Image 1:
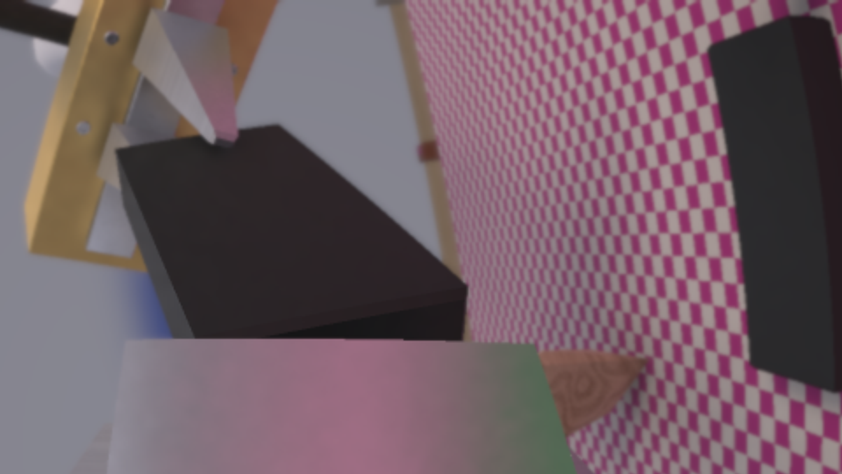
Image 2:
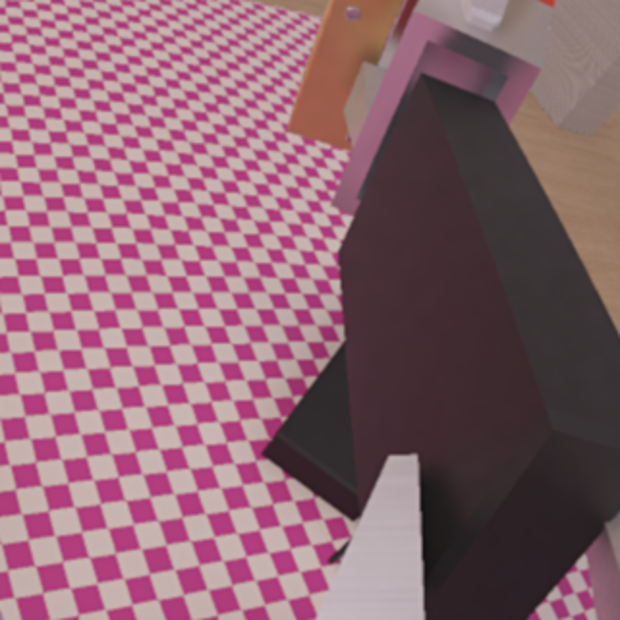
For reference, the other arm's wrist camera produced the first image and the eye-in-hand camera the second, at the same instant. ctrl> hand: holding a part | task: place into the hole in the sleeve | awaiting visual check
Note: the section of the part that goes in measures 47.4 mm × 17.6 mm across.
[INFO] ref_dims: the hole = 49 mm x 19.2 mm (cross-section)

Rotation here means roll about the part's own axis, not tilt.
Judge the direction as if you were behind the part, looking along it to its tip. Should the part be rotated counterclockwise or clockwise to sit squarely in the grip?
counterclockwise
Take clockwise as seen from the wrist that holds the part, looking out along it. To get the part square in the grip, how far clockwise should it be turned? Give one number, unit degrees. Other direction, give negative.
-24.3
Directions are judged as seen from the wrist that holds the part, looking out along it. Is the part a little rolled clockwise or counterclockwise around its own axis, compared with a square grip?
clockwise
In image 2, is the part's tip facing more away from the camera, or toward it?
away
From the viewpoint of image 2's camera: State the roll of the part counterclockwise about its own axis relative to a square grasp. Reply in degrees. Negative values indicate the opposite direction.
-24.3
